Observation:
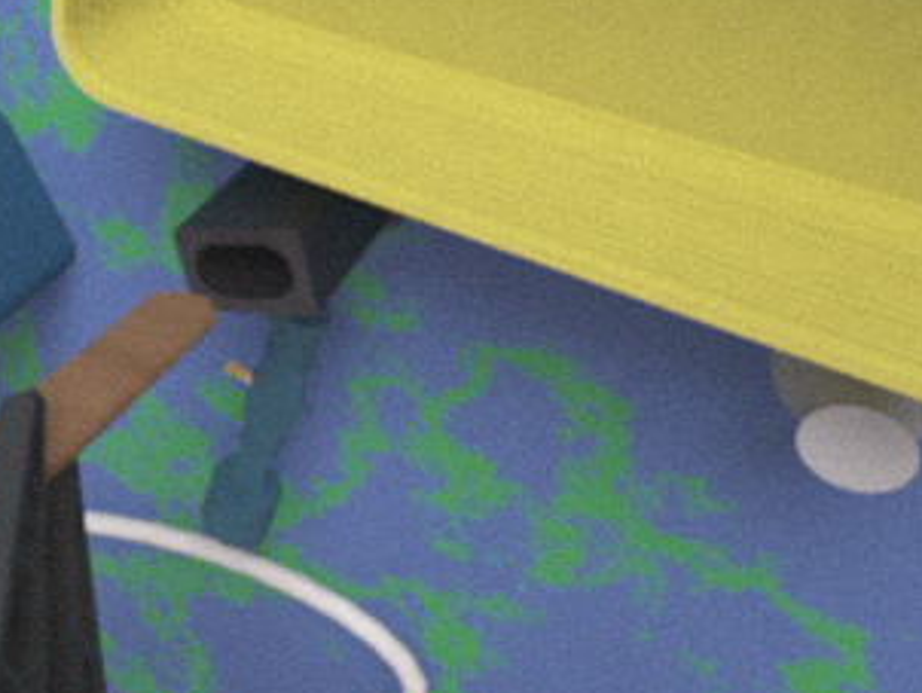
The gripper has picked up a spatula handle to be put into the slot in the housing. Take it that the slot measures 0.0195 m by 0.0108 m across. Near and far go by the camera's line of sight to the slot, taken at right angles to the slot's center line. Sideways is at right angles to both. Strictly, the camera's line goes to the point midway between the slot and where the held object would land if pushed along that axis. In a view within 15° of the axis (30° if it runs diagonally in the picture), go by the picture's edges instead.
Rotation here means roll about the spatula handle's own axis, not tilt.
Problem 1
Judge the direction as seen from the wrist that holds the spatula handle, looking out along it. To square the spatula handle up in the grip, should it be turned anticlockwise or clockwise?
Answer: Anticlockwise

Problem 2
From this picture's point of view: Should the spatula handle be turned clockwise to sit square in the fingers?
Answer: No

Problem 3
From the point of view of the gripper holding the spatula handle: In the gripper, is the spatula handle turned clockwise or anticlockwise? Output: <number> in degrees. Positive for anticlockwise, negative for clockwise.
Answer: -14

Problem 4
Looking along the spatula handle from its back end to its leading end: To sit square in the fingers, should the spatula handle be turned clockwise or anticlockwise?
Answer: Anticlockwise
